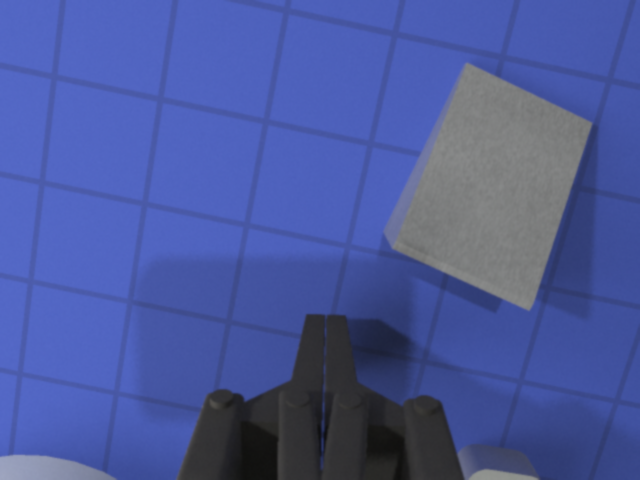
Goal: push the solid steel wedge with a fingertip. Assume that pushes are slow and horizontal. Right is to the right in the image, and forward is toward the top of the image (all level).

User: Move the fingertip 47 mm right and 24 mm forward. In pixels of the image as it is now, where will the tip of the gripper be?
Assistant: (503, 264)

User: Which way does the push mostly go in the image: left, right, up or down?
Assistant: right

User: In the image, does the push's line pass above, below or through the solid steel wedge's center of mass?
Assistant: Below it

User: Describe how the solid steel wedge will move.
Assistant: It slides, and turns counterclockwise by about 25° (seen from above).
